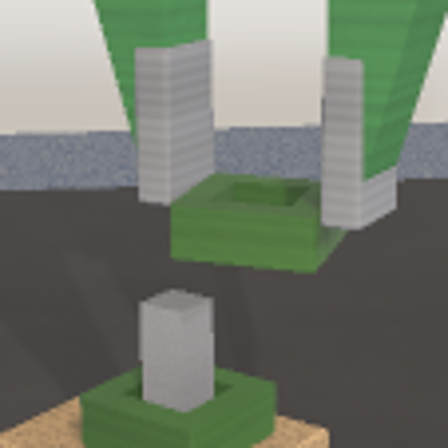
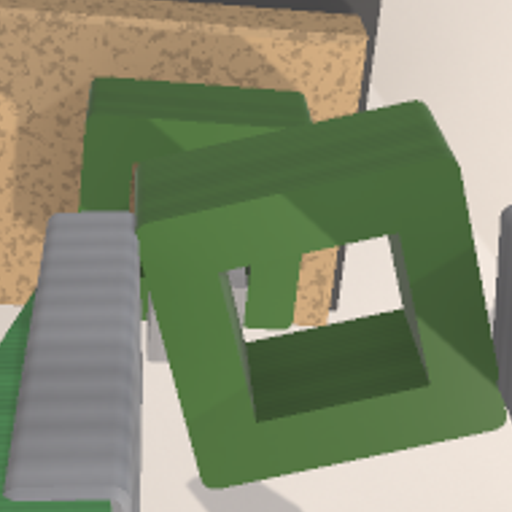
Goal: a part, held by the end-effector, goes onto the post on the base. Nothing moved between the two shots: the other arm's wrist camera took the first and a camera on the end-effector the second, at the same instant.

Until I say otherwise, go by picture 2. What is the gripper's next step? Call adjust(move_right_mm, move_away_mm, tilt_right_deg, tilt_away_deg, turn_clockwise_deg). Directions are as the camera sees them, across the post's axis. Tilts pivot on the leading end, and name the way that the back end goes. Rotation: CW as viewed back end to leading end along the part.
adjust(-12.1, 13.0, -1, 0, 18)

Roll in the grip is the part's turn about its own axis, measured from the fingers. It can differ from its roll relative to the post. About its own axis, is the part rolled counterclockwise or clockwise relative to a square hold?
counterclockwise

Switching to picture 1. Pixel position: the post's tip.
[176, 300]

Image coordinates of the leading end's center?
[260, 245]

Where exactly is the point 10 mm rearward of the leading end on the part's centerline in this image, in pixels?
[261, 196]

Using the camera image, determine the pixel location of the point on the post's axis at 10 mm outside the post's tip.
[175, 250]

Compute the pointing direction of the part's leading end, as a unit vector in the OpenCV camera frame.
[0.01, 0.96, 0.29]

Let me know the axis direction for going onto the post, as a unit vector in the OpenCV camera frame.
[0.03, 0.96, 0.28]

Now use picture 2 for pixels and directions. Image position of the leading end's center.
[308, 256]

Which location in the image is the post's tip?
[196, 325]

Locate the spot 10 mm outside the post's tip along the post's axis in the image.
[200, 393]

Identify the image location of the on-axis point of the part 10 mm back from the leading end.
[325, 326]

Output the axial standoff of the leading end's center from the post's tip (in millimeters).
8.8 mm

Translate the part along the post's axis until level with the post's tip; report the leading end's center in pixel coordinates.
[297, 205]

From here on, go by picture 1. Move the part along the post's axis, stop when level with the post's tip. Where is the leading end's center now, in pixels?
[260, 288]
